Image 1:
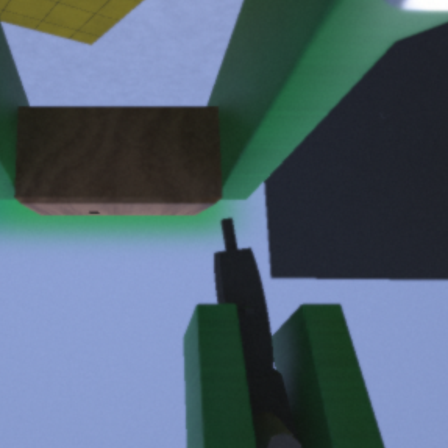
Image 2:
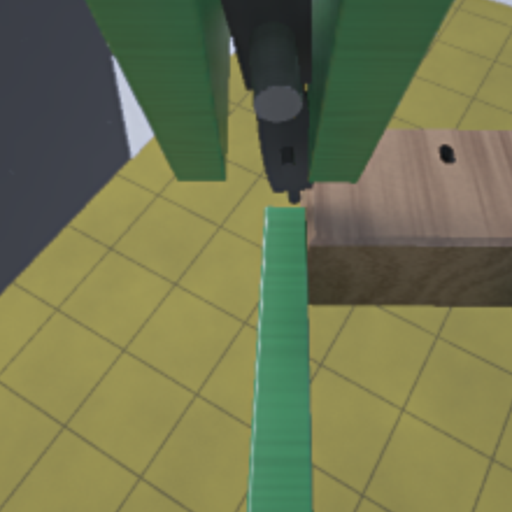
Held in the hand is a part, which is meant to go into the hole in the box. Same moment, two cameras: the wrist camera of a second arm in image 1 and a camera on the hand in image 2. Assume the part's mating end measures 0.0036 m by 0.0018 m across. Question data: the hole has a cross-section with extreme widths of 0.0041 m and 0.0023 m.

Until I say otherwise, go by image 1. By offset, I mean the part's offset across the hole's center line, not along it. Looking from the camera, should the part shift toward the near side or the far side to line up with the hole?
Far side
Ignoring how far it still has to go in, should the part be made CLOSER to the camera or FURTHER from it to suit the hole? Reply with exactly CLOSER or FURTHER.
FURTHER
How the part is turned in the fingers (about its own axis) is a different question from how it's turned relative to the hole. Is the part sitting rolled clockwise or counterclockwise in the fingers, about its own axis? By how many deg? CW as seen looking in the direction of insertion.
Unclear from this view: probably between 4° clockwise and 26° counterclockwise. I'd look again from closer, or from another side.
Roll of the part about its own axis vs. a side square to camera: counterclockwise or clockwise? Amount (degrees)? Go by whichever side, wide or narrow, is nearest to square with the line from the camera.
Unclear from this view: probably between 16° clockwise and 18° counterclockwise. A closer look or another angle would help.
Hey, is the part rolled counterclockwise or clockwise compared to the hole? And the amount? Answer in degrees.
Unclear from this view: somewhere between 5° clockwise and 24° counterclockwise. A closer look or another angle would help.
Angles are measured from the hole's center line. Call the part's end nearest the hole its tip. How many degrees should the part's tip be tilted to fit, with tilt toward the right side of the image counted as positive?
7°
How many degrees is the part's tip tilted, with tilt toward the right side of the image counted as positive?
-7°
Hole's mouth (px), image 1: (94, 212)
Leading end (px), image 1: (226, 219)
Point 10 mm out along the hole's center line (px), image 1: (93, 266)
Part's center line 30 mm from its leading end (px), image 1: (258, 411)
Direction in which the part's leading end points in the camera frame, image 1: [-0.12, -0.96, 0.24]
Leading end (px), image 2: (294, 194)
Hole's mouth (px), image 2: (447, 154)
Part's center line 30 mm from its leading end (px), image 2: (271, 22)
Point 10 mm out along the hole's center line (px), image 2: (460, 105)
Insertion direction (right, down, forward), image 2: [-0.01, 0.71, 0.71]
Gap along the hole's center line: 2.0 mm
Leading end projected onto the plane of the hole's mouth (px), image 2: (293, 203)
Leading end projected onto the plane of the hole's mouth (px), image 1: (225, 207)
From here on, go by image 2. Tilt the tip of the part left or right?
Left
